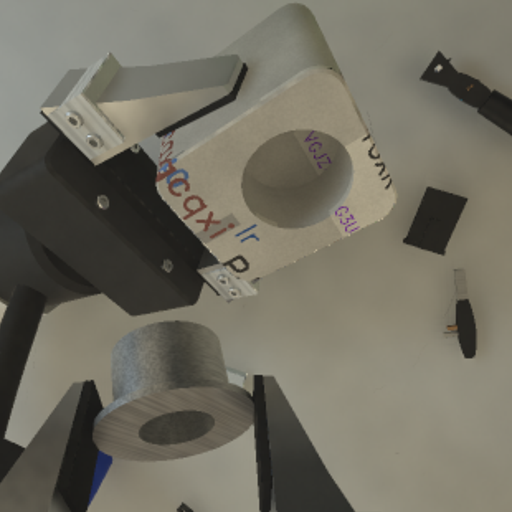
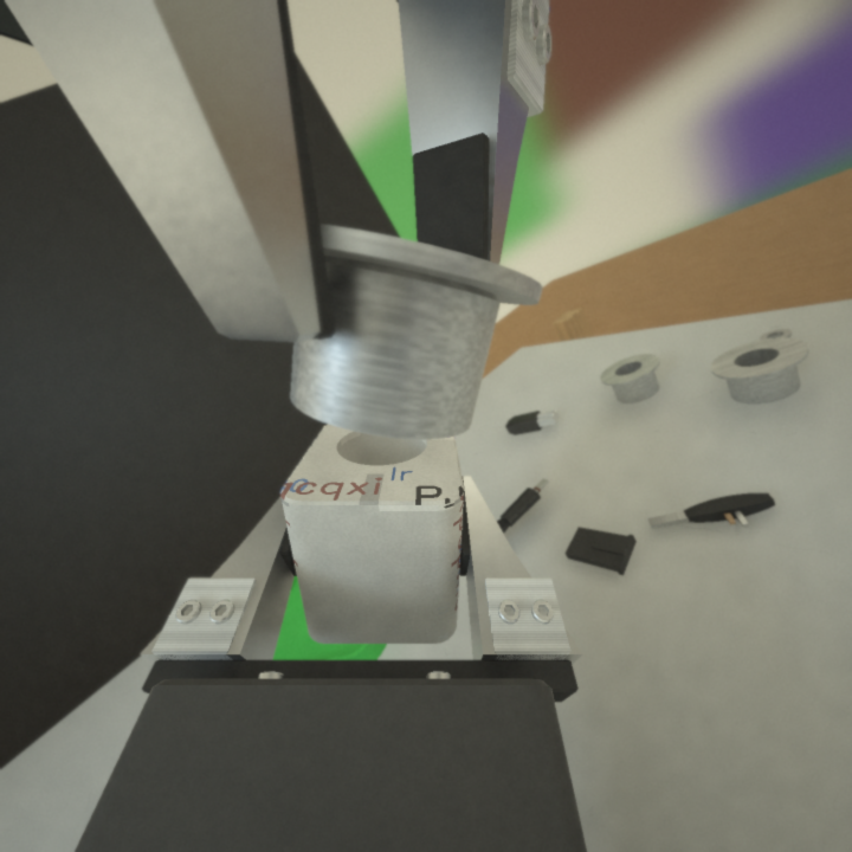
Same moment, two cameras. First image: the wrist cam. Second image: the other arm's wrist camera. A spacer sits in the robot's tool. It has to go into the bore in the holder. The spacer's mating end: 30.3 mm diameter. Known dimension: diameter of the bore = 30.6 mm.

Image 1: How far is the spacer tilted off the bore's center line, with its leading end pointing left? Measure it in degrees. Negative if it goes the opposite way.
+10
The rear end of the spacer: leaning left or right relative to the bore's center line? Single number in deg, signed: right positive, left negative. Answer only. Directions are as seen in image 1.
+10
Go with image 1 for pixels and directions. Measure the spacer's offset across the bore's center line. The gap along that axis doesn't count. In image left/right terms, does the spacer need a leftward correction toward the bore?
No
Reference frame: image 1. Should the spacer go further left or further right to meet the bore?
right
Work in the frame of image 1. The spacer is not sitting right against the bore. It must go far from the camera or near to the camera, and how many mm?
Near to the camera, by 32.5 mm.
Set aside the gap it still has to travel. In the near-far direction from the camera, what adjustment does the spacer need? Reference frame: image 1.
Move it nearer the camera.
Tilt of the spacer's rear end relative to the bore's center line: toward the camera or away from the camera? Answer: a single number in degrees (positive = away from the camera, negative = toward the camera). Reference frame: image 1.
+7
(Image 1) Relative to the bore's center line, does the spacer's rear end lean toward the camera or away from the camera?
away
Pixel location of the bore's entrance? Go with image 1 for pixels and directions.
[297, 183]
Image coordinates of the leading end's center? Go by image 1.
[166, 353]
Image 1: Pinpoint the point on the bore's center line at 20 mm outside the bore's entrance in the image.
[307, 227]
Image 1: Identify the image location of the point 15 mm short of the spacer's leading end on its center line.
[173, 402]
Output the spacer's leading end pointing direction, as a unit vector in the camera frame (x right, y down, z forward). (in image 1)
[-0.20, -0.78, 0.59]
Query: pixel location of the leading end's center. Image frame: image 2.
[384, 404]
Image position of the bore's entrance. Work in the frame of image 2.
[382, 443]
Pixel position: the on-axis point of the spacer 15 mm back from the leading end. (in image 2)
[398, 315]
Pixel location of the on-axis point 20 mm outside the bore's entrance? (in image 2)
[379, 386]
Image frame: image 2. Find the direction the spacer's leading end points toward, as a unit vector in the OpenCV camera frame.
[-0.19, 0.93, 0.31]
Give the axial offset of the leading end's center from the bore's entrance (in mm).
31.6
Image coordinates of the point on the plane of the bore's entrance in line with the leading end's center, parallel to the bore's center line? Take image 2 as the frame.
[392, 547]
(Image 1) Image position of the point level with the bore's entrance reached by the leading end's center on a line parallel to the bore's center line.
[173, 276]
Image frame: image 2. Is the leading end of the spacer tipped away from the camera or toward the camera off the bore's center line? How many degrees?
3° toward
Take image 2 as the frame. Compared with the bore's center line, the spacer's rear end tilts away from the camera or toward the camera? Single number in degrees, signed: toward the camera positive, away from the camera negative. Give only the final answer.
-3
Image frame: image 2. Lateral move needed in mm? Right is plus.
-1.0 mm
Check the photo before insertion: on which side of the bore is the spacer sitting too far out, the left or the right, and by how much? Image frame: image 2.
The right, 1.0 mm
